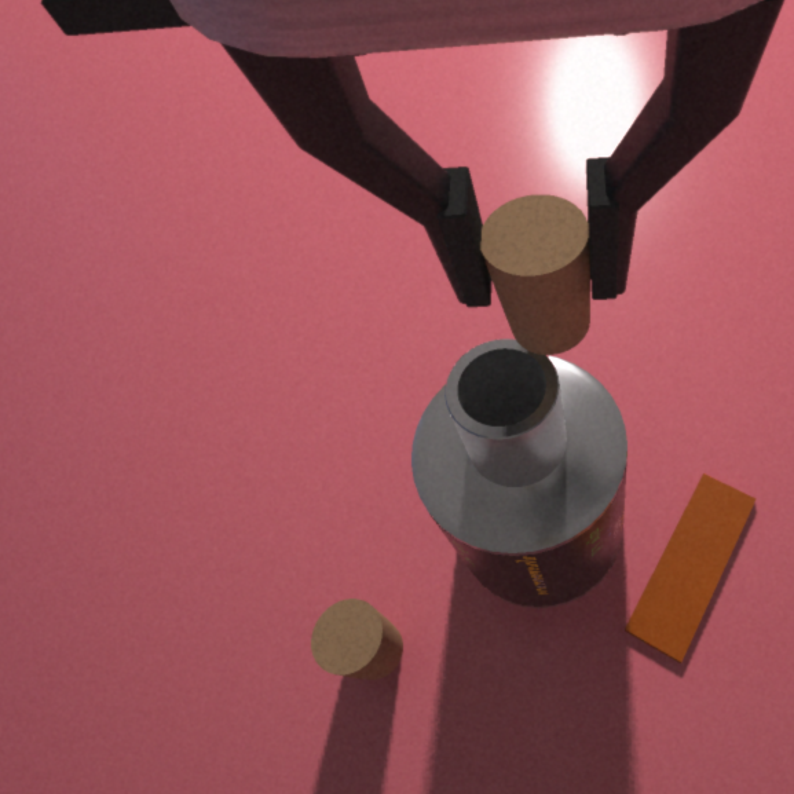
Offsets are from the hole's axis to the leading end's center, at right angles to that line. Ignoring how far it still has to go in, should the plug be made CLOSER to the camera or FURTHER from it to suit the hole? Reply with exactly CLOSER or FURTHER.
CLOSER
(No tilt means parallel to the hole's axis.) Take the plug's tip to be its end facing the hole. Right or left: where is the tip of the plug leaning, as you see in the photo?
right
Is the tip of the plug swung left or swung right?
It's swung right.
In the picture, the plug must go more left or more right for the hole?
More left
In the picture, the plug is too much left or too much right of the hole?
Too much right
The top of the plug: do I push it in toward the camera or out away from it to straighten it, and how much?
In toward the camera, 2 degrees
